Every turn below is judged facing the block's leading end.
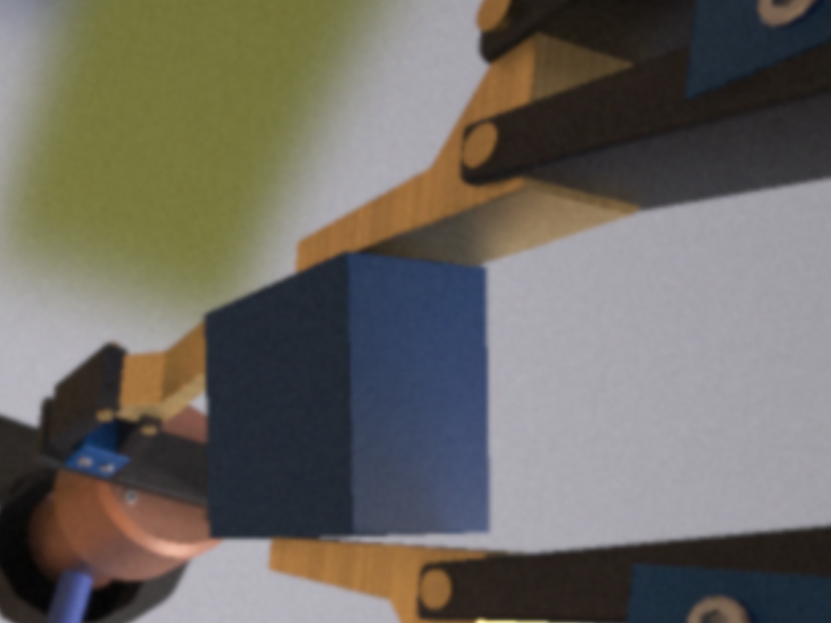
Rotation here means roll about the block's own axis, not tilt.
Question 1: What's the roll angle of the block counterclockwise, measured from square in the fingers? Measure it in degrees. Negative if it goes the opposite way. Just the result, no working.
-5
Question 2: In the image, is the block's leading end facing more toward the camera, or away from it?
Away
